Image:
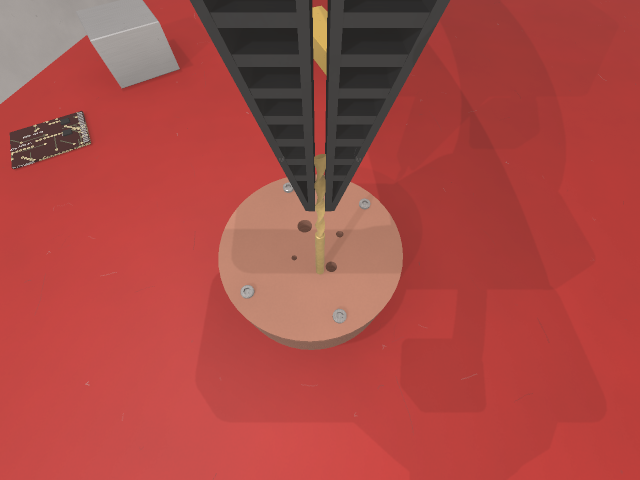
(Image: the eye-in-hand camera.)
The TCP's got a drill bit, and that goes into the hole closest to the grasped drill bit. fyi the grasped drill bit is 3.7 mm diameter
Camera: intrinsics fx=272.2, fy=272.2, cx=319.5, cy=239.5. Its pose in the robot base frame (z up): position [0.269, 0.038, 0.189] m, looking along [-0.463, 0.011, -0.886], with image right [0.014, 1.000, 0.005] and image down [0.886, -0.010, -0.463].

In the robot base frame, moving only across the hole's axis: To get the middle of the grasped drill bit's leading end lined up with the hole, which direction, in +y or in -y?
+y
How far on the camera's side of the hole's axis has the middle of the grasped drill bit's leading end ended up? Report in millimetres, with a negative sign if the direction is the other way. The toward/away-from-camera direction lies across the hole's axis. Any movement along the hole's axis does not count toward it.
2.6
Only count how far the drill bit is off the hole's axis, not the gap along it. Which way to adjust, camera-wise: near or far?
Far.
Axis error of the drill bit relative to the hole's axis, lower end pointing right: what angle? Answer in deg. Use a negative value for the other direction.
1
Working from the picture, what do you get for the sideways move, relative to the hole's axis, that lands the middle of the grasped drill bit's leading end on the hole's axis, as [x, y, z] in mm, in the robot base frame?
[-2.2, 5.2, 0.0]
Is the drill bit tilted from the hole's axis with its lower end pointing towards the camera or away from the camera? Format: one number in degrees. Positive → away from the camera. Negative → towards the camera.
-7
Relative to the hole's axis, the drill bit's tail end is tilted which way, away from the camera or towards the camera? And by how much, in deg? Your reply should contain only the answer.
away, 7°
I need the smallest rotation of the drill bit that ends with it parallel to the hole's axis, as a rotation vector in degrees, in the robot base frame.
[0, 8, 0]
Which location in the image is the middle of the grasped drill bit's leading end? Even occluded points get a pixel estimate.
(319, 271)
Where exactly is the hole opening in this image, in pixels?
(331, 266)
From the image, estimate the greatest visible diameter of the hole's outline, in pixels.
11 px
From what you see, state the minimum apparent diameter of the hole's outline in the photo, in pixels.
10 px
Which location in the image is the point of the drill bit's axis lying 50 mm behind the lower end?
(319, 191)
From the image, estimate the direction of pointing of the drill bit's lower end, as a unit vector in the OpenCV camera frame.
[0.00, 0.58, 0.82]
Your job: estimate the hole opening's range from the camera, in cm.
12.5 cm
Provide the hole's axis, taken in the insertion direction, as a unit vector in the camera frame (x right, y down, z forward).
[-0.01, 0.46, 0.89]
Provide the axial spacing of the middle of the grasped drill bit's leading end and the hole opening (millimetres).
0.3 mm
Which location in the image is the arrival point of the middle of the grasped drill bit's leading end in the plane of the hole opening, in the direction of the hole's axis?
(319, 271)
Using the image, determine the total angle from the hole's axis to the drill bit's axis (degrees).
8°
